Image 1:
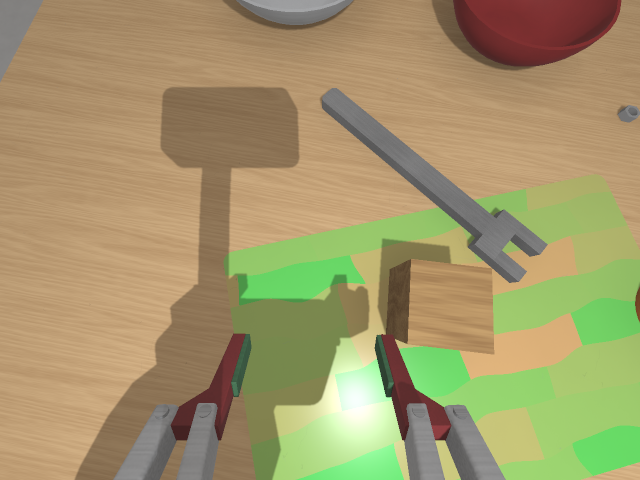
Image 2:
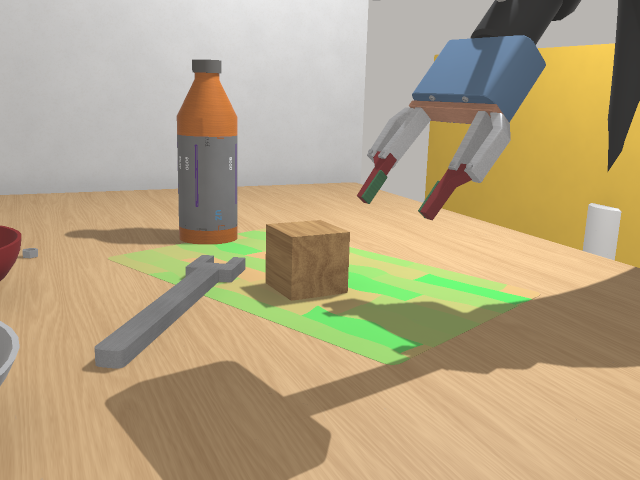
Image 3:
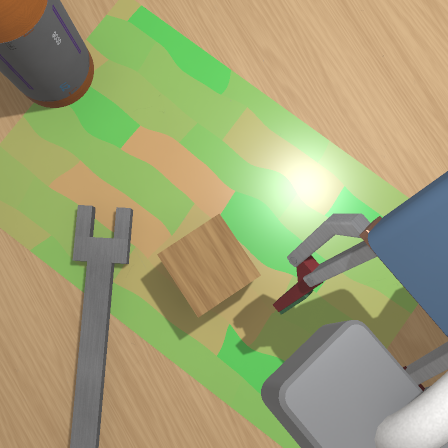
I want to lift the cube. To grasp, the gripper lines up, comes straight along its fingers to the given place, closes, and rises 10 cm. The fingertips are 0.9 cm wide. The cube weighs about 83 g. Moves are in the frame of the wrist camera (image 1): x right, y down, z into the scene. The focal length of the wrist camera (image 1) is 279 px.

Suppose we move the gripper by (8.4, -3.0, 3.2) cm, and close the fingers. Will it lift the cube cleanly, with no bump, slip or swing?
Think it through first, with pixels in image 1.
Open fingertips: (403, 271) and (503, 272)
Their height above the table: 5.9 cm
Way in: clear.
Between the pads: nothing. They close 0.6 cm short of it.
Answer: No
